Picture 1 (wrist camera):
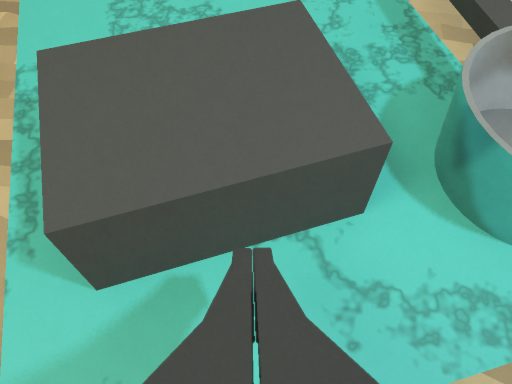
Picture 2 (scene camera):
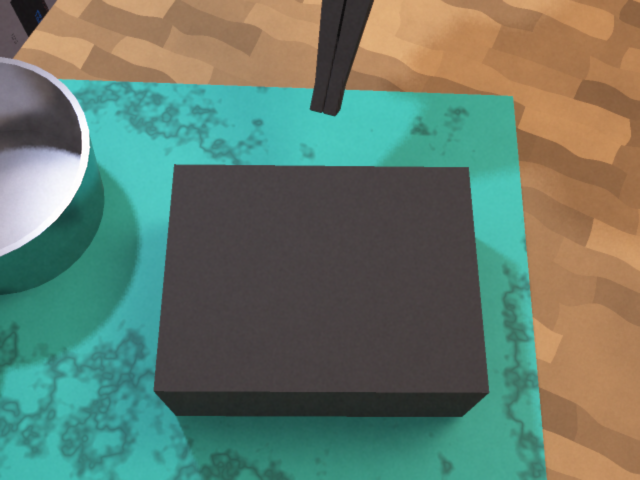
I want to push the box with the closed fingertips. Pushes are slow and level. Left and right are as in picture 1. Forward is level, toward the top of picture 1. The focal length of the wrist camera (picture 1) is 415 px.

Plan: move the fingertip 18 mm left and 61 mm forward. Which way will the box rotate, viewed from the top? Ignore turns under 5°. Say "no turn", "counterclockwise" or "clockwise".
no turn

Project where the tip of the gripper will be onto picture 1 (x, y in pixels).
[215, 148]

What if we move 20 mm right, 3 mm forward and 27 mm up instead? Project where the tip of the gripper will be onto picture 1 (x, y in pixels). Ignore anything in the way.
[310, 230]

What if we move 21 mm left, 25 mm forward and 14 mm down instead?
[207, 230]
